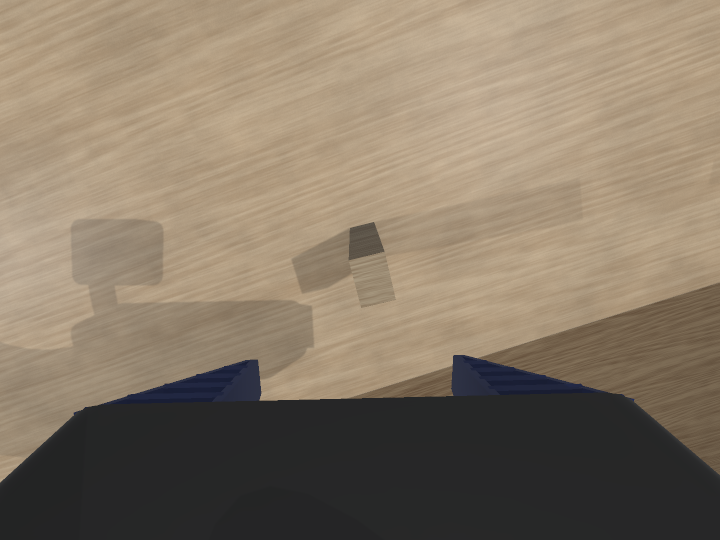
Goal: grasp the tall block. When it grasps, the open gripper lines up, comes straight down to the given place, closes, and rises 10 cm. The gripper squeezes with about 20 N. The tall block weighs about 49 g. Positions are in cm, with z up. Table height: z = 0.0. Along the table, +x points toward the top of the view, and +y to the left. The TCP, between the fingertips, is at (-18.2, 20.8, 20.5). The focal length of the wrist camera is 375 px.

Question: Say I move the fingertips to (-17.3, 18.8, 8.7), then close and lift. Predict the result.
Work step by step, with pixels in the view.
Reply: Open fingertips: (329, 267) and (437, 265)
Their height above the table: 8.7 cm
Way in: clear.
The fingers overlap it by 2.7 cm from their tips.
Width at the pads: 2.8 cm
Once gripped, the pads press on it head-on.
Weight: about 49 g
Center of mass: (368, 257), 0.1 cm horizontally from the middle of where it's gripped
The pads can hold that.
Answer: It's held firmly, and lifts cleanly.
